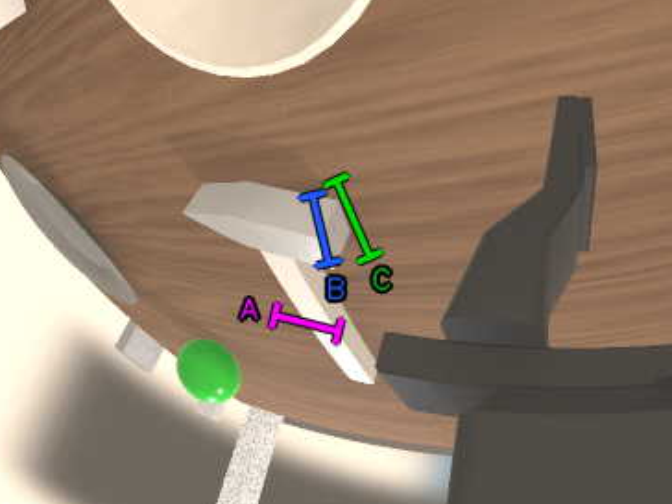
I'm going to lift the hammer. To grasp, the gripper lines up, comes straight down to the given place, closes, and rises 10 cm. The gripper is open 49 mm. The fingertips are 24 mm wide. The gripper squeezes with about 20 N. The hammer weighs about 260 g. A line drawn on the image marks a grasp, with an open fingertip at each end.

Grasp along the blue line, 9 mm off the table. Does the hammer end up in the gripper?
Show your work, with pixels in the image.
Open fingertips: (328, 263) and (312, 195)
Way in: clear.
The fingers overlap it by 12 mm from their tips.
Width at the pads: 23 mm
Once gripped, the pads press on it head-on.
Weight: about 260 g
Center of mass: (279, 236), 28 mm horizontally from the middle of where it's gripped
The pads can hold that.
Answer: Yes
